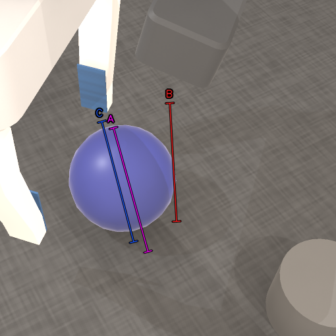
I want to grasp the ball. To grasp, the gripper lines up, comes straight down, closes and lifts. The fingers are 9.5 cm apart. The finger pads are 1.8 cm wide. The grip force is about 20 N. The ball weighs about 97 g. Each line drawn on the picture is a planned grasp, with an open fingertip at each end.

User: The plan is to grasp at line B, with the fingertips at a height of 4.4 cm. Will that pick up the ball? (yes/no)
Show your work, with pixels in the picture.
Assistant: Open fingertips: (169, 103) and (176, 221)
Way in: clear.
The fingers overlap it by 1.4 cm from their tips.
They only catch its edge, so the first finger pushes it aside.
Answer: no
